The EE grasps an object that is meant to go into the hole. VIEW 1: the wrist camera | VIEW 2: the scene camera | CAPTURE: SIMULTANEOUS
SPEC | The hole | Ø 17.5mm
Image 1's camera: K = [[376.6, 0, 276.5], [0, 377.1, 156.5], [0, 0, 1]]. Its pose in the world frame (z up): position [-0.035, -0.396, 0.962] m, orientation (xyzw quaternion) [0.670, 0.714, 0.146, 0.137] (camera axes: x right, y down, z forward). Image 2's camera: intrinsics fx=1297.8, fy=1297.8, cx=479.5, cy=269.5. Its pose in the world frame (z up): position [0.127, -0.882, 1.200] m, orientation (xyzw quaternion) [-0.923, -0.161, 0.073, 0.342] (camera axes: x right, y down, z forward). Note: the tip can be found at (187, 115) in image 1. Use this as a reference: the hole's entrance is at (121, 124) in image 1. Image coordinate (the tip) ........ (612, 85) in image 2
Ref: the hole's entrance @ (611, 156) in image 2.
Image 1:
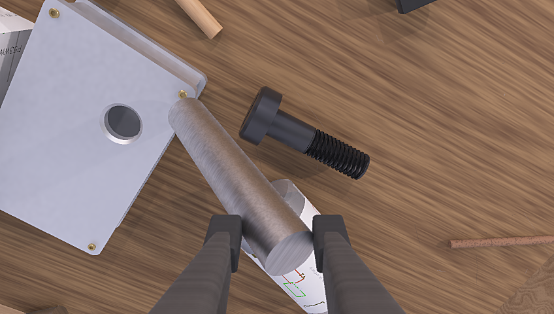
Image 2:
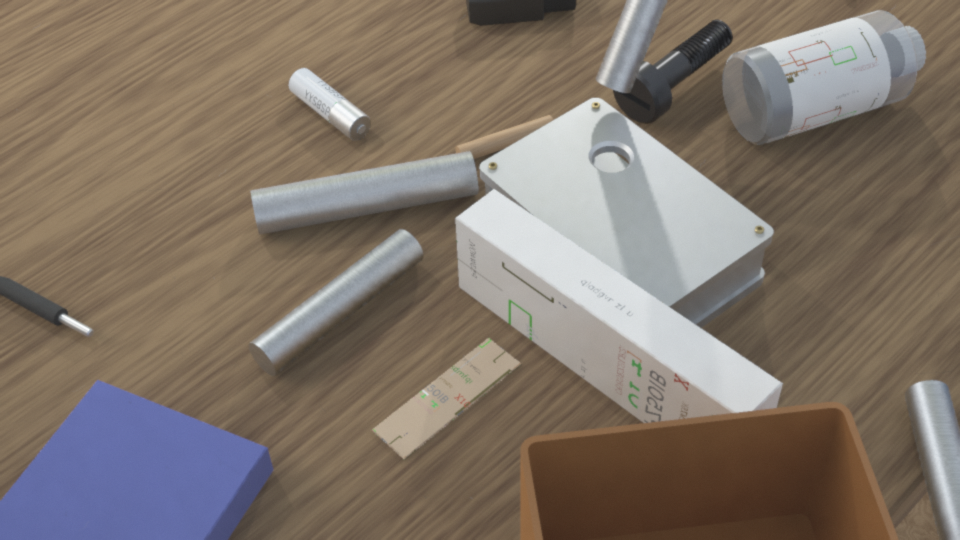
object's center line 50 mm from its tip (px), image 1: (235, 179)
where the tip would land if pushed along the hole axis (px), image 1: (192, 108)
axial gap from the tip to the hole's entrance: 11.2 mm
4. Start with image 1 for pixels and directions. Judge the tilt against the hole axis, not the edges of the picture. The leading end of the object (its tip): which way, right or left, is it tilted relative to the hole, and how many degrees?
Left, 30.3°
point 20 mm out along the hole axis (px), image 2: (613, 123)
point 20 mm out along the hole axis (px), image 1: (103, 138)
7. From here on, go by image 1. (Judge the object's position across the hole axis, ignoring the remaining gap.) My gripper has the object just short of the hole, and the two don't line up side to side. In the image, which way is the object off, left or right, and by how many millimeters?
Right, 34.9 mm
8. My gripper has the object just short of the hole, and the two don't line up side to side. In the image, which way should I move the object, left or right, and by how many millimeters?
Left, 34.9 mm
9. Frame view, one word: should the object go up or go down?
down
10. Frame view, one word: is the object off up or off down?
up
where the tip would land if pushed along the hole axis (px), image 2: (611, 103)
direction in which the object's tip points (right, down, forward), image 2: [-0.34, 0.87, 0.36]
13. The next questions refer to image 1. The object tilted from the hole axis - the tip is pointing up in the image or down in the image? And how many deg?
up, 12.7 degrees
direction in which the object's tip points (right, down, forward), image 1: [-0.50, -0.53, 0.68]
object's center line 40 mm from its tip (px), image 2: (645, 4)
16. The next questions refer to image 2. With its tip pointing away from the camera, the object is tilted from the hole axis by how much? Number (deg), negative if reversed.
-28.7
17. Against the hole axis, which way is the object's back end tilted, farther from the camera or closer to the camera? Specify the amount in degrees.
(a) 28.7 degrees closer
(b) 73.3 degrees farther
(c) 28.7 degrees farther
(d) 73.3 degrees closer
c
